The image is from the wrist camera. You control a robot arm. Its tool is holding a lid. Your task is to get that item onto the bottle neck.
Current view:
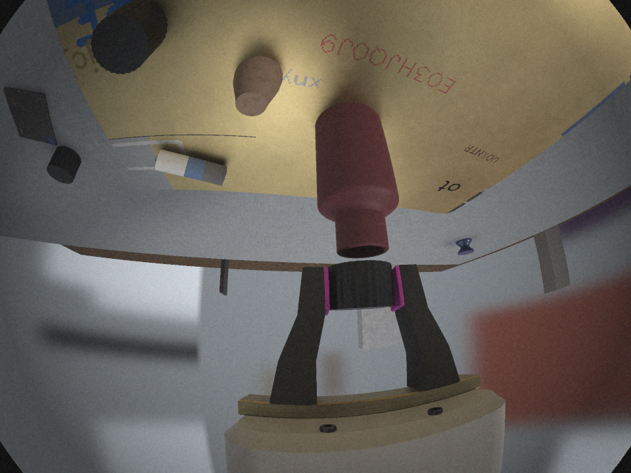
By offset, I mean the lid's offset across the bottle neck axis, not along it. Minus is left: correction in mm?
2.2 mm
